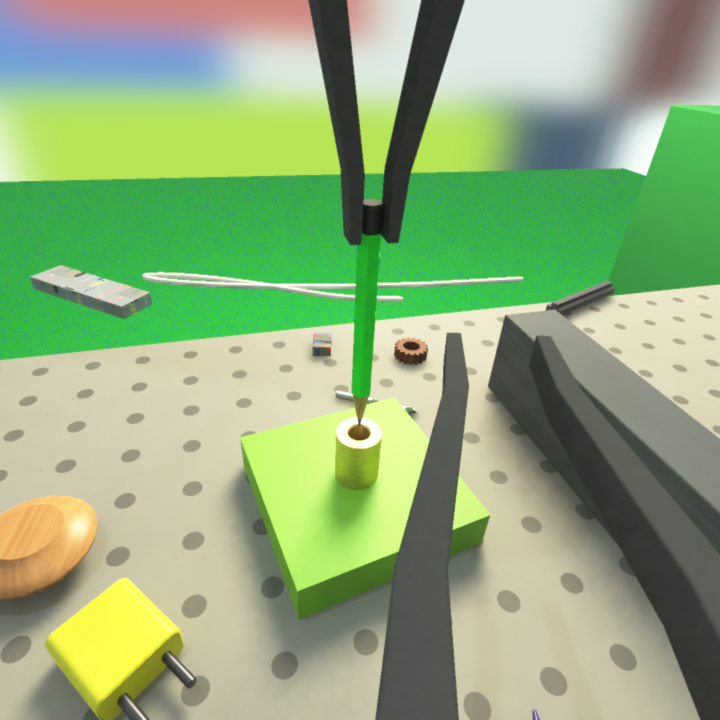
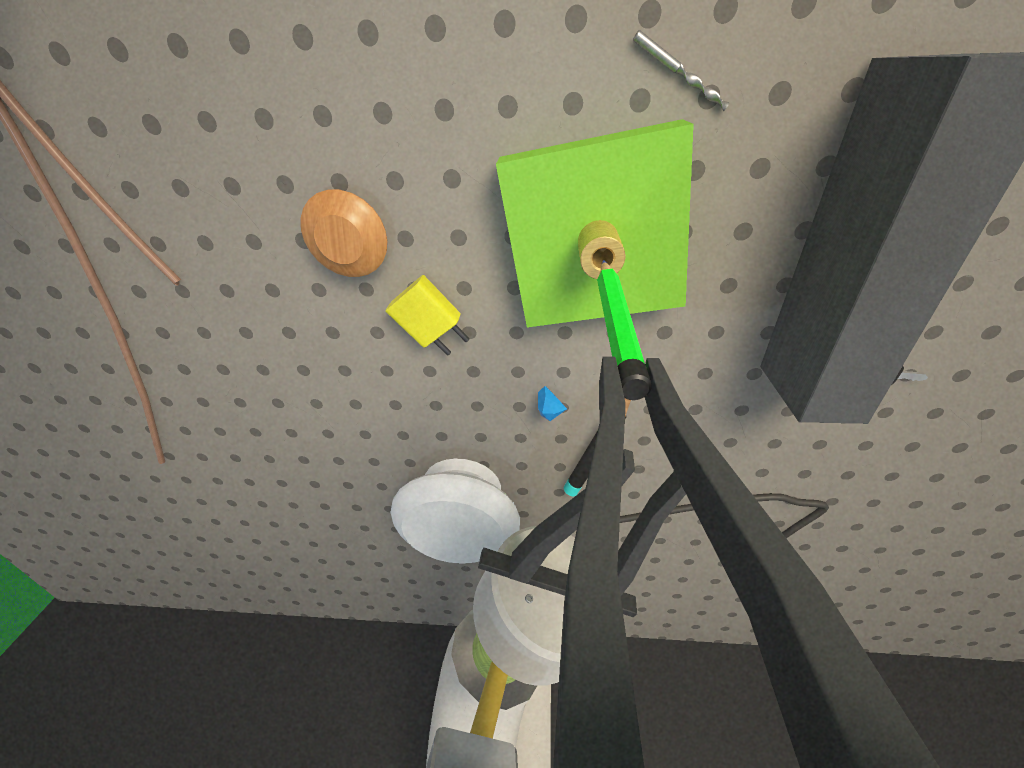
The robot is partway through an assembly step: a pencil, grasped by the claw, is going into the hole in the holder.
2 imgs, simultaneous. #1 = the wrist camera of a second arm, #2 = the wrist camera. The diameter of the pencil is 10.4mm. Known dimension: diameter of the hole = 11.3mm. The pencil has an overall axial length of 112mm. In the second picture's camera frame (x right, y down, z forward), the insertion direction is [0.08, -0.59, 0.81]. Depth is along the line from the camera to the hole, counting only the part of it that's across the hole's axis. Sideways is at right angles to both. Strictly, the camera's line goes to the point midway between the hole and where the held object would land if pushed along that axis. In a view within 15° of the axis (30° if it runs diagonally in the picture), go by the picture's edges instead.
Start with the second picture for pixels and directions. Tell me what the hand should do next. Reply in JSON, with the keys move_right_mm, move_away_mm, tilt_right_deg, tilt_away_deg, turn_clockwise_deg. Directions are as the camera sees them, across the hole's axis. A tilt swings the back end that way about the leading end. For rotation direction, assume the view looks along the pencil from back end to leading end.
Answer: {"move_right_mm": -0.1, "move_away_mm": 0.2, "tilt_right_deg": 0, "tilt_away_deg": 0, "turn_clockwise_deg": 0}
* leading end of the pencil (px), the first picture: (359, 425)
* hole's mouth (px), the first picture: (359, 432)
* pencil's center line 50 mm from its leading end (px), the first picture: (363, 341)
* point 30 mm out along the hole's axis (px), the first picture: (361, 385)
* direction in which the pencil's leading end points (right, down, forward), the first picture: [-0.04, 0.83, 0.56]
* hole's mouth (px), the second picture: (602, 259)
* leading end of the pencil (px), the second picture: (603, 261)
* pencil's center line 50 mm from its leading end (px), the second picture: (614, 303)
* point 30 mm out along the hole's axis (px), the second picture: (608, 281)
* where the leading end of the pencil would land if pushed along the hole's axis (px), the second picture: (602, 258)
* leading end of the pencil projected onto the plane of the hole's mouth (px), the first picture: (358, 431)
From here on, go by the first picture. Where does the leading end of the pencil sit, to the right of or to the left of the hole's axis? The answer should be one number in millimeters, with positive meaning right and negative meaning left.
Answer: -0.1
